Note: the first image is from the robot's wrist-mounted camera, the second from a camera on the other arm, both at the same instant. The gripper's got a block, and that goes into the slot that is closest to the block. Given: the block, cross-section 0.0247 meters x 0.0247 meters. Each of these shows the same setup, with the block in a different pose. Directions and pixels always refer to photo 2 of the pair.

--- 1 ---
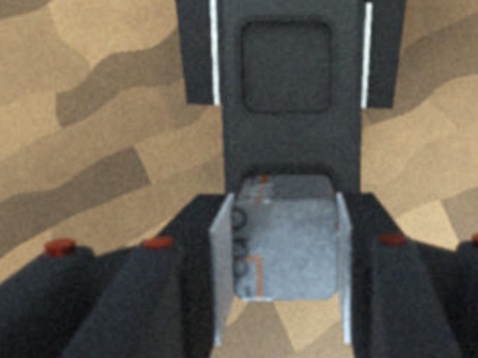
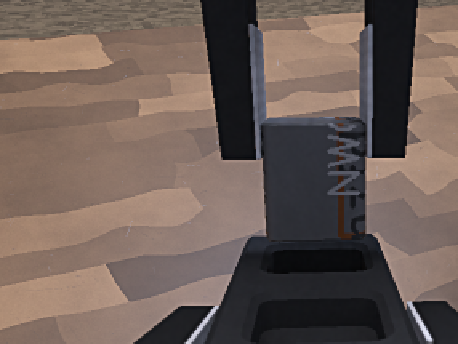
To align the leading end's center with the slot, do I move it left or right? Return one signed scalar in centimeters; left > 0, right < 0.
0.00

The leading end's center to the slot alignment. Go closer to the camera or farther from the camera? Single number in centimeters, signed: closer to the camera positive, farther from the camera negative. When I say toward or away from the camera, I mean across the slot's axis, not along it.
0.00

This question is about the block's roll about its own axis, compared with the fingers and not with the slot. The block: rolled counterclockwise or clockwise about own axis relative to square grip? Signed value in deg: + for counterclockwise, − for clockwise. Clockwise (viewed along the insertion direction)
0

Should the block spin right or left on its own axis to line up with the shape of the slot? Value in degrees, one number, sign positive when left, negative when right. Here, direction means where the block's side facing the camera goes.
0

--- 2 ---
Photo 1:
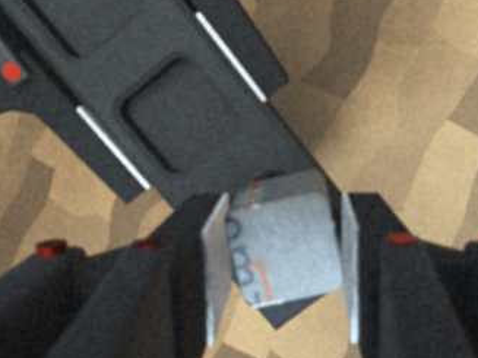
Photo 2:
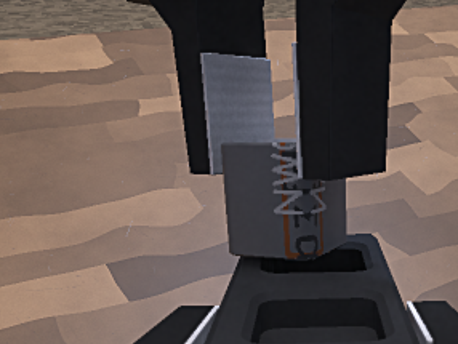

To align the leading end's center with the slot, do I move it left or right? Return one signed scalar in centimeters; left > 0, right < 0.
-0.70

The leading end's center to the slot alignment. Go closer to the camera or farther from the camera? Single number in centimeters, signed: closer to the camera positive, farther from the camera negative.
0.00

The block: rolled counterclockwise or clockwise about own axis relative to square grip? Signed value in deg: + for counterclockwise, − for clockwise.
12

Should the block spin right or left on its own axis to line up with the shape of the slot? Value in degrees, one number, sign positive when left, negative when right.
-26

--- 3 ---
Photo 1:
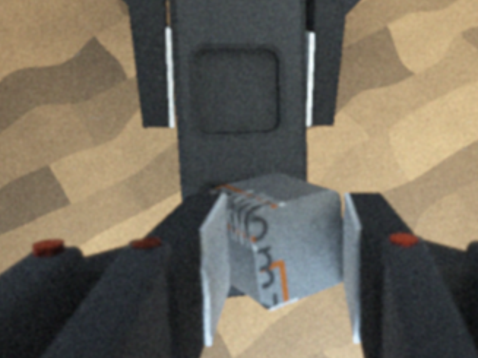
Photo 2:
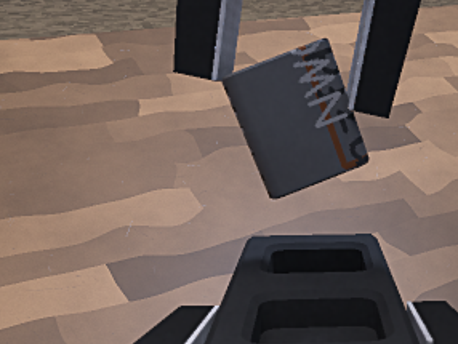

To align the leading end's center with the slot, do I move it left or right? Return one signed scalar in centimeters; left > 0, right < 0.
0.04

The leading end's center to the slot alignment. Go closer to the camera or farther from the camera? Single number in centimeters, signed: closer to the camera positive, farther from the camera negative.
-0.67

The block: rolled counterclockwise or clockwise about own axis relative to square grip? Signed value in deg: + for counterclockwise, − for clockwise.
6

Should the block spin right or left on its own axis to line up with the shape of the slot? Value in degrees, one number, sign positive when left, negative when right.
6

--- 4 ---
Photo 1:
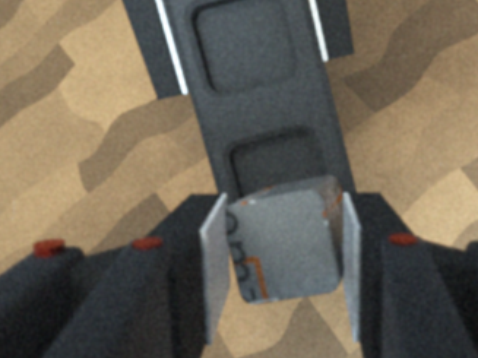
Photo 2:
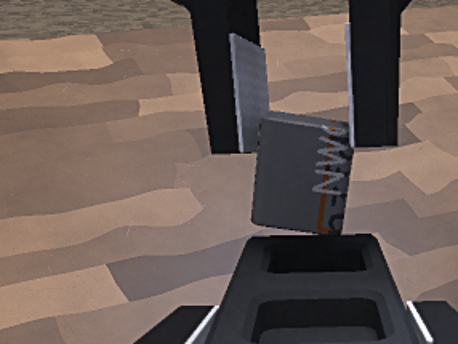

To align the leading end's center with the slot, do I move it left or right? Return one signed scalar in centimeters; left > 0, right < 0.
-0.48

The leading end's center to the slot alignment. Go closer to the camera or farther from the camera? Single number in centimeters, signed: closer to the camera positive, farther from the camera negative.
1.34

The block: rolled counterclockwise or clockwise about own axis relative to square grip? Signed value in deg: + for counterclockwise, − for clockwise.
12

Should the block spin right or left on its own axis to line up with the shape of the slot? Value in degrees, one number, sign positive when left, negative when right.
-2

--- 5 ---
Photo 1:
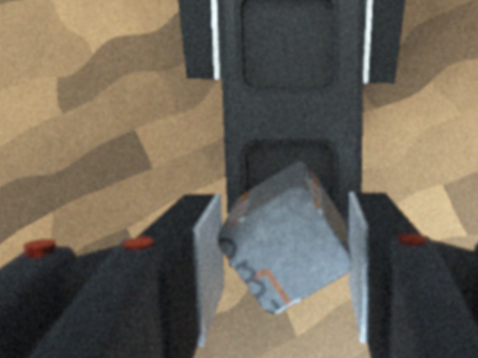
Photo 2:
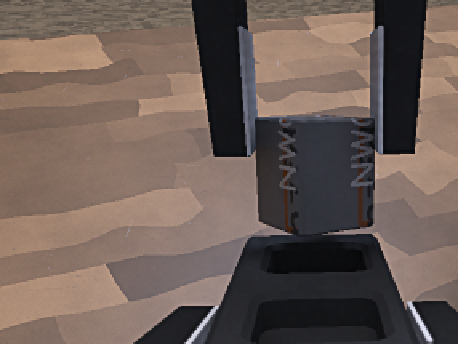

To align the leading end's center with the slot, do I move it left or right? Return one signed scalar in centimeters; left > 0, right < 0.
-0.01

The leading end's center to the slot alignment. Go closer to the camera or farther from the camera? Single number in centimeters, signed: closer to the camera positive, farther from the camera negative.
0.65

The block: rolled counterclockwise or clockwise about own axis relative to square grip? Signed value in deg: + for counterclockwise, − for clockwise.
32

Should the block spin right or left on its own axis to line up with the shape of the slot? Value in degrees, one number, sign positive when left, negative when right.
32
